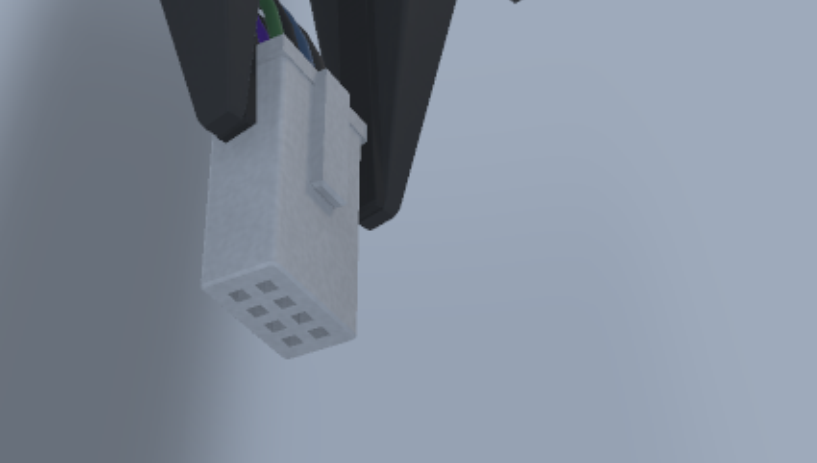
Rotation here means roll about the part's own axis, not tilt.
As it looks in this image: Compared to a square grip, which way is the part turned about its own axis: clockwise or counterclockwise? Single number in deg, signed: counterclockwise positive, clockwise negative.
-12

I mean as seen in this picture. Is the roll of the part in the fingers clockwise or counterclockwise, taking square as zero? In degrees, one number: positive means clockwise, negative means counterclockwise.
12

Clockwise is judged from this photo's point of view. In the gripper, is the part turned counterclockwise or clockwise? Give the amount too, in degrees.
Clockwise, 12 degrees

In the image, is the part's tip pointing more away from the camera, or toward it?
Toward

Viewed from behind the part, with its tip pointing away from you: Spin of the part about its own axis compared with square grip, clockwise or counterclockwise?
Counterclockwise
